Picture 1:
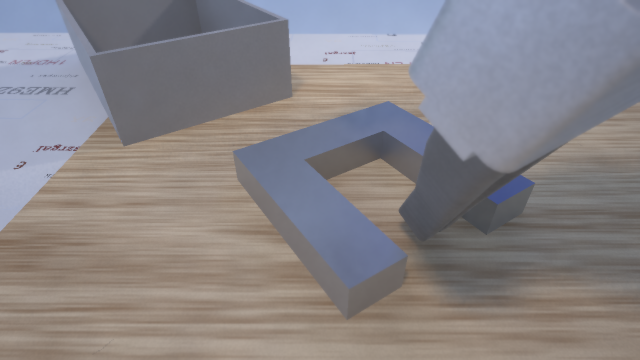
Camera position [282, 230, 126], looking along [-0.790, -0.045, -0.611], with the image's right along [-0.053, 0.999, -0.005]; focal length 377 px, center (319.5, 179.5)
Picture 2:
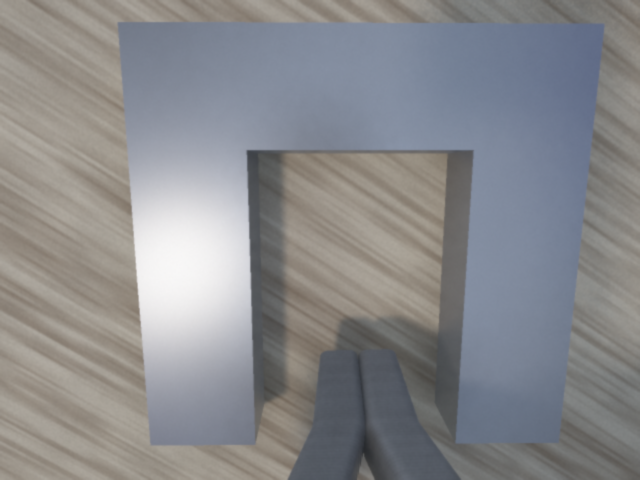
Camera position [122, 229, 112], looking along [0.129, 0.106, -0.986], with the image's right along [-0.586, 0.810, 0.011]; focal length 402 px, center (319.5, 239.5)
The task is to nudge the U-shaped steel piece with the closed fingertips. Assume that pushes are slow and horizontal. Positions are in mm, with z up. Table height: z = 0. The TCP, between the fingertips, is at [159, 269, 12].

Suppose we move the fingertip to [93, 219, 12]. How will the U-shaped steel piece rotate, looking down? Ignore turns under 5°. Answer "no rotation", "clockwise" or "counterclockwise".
no rotation

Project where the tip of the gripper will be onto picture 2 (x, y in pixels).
[352, 41]

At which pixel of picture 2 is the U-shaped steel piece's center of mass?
[355, 216]

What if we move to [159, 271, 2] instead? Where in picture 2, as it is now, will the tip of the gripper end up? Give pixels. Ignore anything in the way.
[358, 358]
